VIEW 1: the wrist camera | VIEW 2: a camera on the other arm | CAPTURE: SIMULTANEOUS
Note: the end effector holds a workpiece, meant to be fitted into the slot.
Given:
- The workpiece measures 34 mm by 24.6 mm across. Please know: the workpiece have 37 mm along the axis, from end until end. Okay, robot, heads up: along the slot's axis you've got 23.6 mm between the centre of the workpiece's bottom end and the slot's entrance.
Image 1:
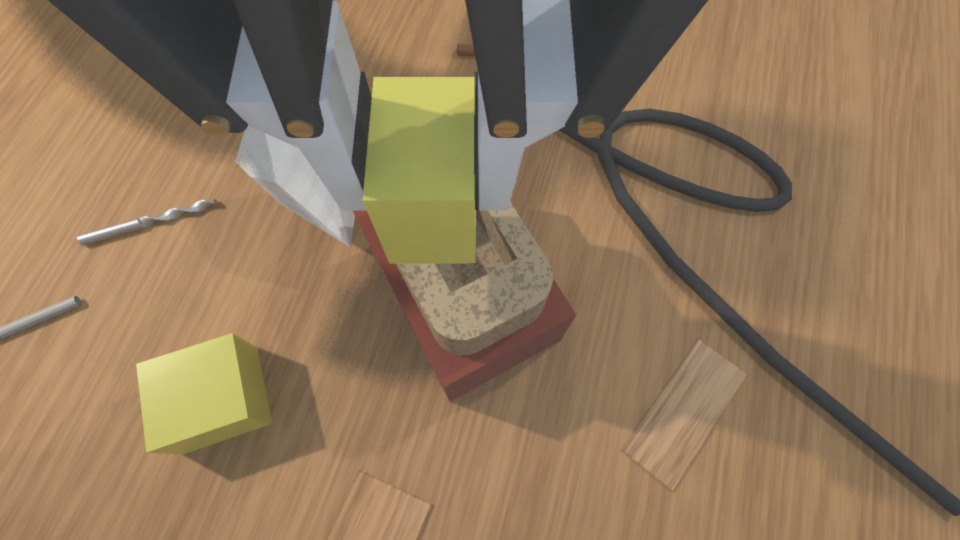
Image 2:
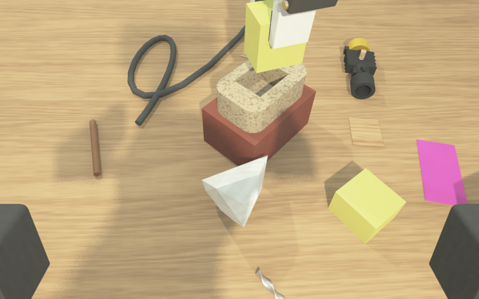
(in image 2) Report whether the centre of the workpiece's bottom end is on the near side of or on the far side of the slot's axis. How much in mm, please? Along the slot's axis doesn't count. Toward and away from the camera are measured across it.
4.6 mm to the near side

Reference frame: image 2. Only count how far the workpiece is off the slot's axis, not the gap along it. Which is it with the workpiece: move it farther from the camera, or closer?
Move it farther from the camera, 4.6 mm.

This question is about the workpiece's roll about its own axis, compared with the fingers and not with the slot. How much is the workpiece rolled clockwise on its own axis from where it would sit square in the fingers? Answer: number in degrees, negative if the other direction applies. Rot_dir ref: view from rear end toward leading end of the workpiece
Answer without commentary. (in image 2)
-0.1

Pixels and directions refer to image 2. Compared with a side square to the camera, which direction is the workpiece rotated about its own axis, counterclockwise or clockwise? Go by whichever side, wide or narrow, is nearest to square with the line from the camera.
counterclockwise

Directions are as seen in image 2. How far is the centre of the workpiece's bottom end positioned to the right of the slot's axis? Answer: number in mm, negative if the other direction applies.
6.0

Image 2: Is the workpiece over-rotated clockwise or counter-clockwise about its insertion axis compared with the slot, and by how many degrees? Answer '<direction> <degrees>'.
clockwise 28.7

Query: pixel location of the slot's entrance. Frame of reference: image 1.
(460, 233)

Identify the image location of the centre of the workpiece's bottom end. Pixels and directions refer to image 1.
(434, 210)

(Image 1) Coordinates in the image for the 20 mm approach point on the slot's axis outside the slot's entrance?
(457, 205)

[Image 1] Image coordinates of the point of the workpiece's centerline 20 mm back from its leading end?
(428, 174)

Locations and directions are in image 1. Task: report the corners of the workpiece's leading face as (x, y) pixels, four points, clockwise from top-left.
(396, 161), (475, 161), (475, 263), (389, 263)

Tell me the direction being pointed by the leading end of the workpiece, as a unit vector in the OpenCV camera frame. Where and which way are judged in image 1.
[0.00, 0.36, 0.93]

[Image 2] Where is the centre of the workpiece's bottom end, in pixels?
(272, 57)

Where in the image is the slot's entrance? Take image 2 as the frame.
(261, 77)

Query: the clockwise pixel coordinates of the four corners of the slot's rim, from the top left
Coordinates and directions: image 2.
(234, 80), (263, 59), (288, 74), (260, 97)

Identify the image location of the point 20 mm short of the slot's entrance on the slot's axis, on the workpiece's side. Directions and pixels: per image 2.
(264, 56)

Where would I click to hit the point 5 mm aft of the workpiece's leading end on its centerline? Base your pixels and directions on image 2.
(273, 51)

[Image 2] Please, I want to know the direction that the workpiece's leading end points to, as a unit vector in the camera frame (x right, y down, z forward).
[-0.03, 0.61, 0.79]

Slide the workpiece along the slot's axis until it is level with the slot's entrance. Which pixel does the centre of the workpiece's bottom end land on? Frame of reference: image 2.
(269, 82)

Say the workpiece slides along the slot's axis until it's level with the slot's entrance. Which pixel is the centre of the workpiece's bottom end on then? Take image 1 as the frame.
(440, 242)
